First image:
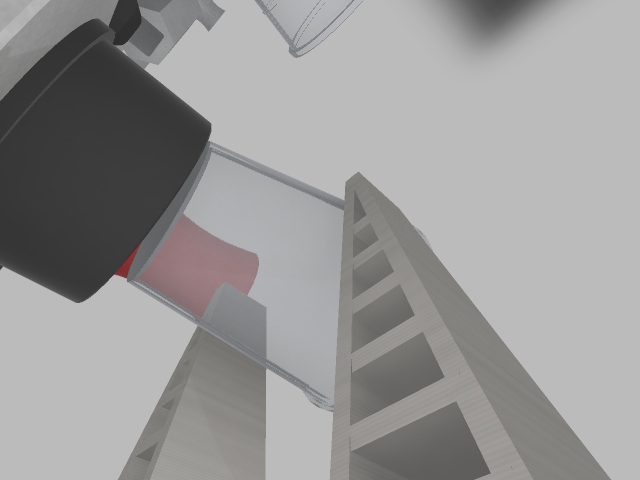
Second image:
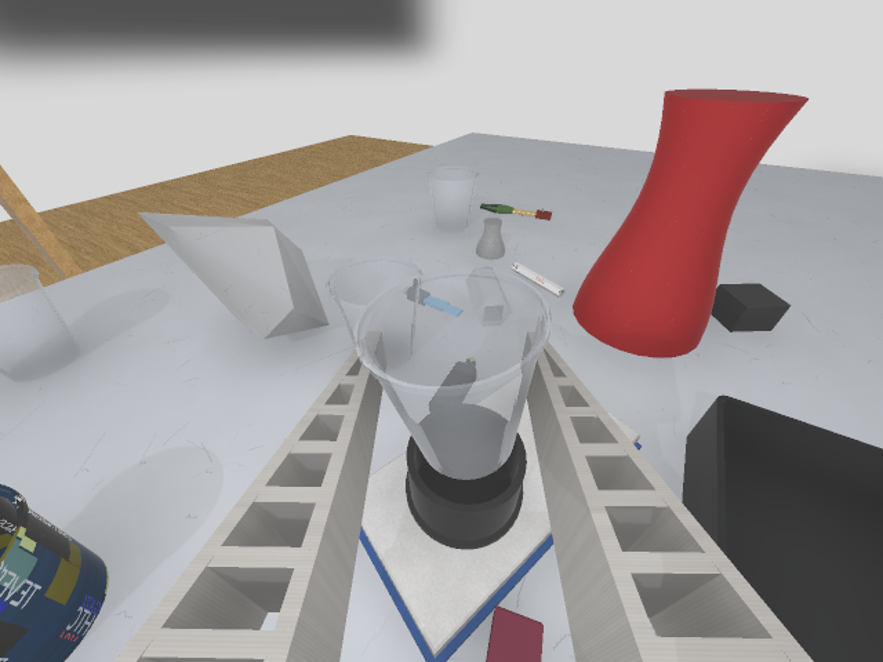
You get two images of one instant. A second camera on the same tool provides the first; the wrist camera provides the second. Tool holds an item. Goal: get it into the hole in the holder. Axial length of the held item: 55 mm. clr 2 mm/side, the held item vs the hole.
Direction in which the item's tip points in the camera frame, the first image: [-0.78, -0.47, -0.41]
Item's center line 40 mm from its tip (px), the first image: (315, 286)

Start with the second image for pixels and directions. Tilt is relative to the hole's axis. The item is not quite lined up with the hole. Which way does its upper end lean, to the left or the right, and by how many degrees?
To the left, 7°
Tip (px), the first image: (168, 209)

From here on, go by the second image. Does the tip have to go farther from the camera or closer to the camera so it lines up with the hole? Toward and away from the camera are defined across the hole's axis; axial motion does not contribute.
Closer

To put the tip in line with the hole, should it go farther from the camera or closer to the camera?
Closer
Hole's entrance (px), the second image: (466, 450)
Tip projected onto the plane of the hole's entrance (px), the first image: (150, 197)
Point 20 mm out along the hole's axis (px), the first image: (223, 258)
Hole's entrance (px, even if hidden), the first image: (145, 207)
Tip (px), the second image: (466, 434)

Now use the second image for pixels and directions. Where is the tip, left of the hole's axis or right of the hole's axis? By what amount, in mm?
Left, 0.3 mm
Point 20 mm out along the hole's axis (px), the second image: (468, 417)
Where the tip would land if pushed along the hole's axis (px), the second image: (466, 441)

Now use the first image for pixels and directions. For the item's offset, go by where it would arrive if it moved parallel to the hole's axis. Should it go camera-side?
Yes.
